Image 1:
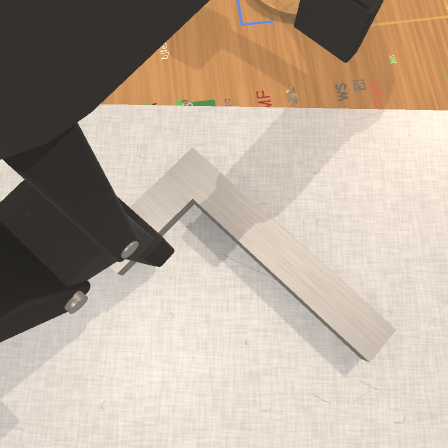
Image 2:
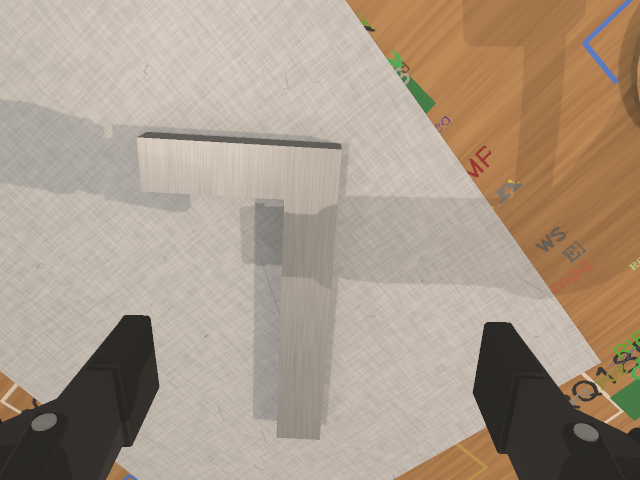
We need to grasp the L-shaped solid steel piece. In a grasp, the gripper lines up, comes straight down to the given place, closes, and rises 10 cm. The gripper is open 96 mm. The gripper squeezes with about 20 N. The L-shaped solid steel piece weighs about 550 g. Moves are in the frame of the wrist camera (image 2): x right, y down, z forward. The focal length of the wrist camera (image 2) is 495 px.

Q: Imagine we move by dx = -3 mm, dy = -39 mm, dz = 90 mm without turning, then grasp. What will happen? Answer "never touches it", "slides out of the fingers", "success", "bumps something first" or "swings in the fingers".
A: success
